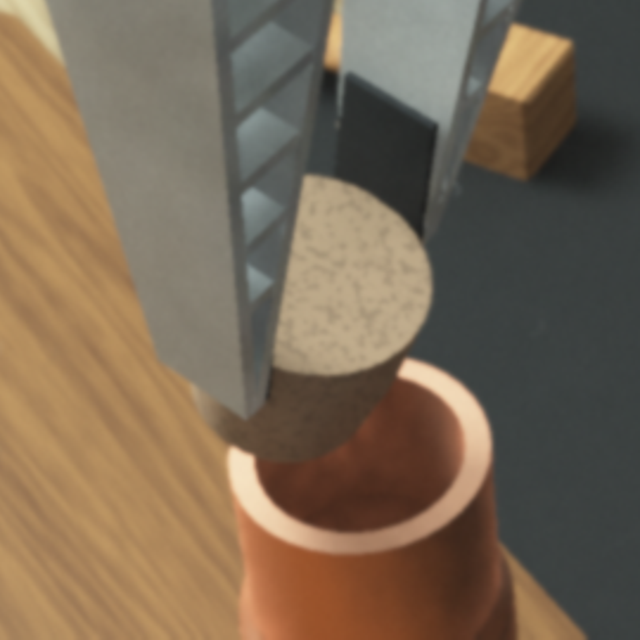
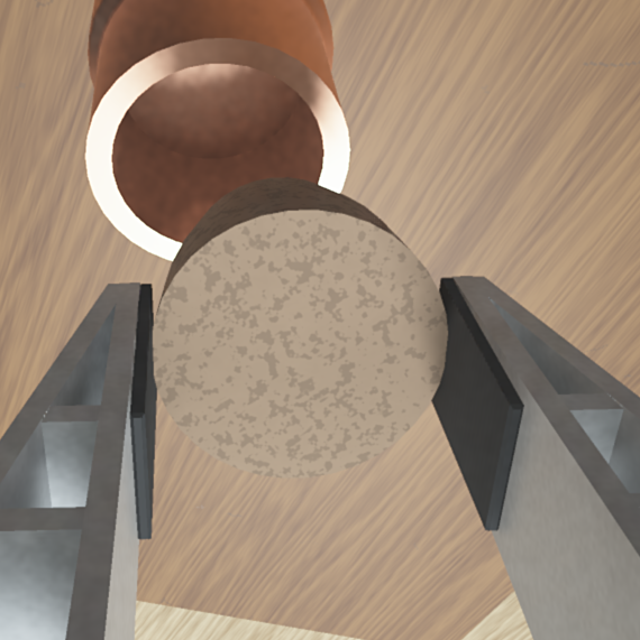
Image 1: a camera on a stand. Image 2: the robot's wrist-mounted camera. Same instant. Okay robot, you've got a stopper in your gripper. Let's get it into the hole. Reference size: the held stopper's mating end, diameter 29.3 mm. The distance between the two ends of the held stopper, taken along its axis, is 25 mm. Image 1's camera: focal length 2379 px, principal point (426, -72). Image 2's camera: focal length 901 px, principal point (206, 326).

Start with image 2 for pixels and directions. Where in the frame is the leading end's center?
(278, 268)
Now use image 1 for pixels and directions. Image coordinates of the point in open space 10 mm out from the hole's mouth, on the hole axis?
(353, 399)
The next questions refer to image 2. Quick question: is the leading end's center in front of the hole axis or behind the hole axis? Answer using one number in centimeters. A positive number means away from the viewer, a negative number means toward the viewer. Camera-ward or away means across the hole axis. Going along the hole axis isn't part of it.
+0.7
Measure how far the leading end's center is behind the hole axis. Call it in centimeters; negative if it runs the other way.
+0.7
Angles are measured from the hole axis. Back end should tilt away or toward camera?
away
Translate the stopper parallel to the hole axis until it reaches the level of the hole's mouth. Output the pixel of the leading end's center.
(269, 199)
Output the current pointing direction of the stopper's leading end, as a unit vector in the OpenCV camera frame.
[-0.01, -0.41, 0.91]
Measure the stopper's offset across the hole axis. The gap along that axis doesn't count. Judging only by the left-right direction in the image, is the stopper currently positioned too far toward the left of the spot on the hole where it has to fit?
No
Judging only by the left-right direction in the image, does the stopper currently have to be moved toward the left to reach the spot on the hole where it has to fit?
Yes
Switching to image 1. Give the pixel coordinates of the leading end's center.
(280, 383)
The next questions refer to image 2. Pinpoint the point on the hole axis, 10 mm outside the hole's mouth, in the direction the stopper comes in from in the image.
(220, 204)
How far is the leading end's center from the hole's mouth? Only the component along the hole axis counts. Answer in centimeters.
1.6 cm
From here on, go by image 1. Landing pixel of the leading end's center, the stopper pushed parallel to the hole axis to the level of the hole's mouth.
(292, 466)
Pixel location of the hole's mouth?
(359, 450)
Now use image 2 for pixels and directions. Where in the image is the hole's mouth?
(218, 163)
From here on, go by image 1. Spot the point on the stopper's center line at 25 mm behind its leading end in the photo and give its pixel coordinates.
(311, 273)
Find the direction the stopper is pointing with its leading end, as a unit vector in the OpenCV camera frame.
[-0.20, 0.69, 0.69]
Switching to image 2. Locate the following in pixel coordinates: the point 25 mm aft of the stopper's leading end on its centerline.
(298, 351)
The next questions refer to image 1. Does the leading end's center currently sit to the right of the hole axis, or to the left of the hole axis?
Left
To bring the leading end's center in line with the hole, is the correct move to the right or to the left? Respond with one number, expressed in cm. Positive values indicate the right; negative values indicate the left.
+0.9
